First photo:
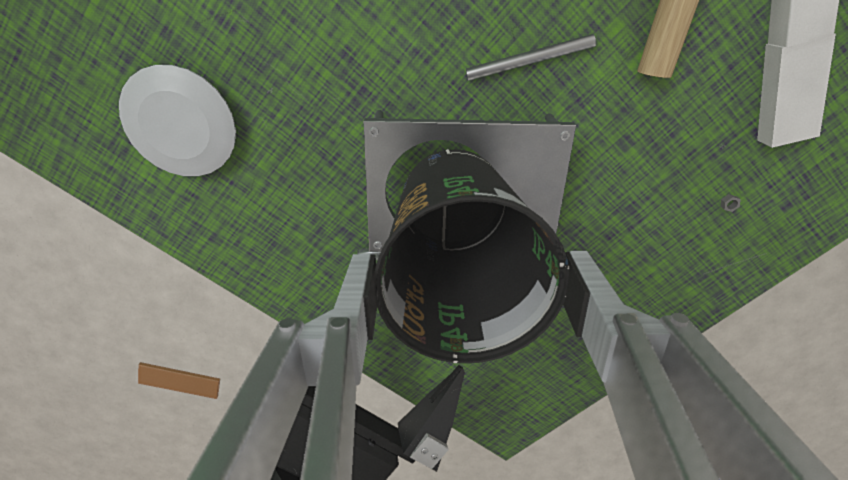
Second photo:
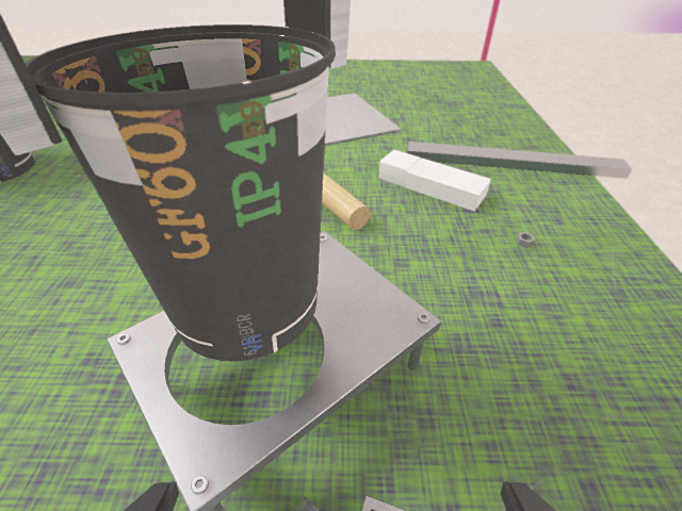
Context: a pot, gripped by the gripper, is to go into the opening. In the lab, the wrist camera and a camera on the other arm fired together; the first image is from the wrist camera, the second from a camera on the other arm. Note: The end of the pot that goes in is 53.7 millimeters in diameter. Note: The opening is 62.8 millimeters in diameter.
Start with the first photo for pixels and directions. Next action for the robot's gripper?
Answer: Swing the pot's back end 2.8° away from the camera, pivoting on its leading end. Move the pot 7 mm left and 4 mm away from the camera. Then push it straight in.
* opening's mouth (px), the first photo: (439, 192)
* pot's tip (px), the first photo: (452, 198)
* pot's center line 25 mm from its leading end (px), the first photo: (456, 217)
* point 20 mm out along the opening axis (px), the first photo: (440, 208)
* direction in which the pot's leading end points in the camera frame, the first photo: [-0.02, -0.45, 0.89]
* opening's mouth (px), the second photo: (246, 348)
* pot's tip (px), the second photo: (247, 303)
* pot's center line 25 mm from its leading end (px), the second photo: (236, 252)
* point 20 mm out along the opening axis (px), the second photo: (238, 316)
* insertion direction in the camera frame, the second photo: [-0.01, 0.75, 0.66]
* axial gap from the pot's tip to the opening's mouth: 18 mm
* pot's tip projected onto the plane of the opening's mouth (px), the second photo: (253, 332)
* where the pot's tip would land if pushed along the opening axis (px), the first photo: (450, 184)

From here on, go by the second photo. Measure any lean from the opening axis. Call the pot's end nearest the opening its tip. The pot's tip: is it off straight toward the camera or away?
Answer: Toward, by 3.1°.

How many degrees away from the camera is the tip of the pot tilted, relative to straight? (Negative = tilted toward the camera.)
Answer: -3.1°
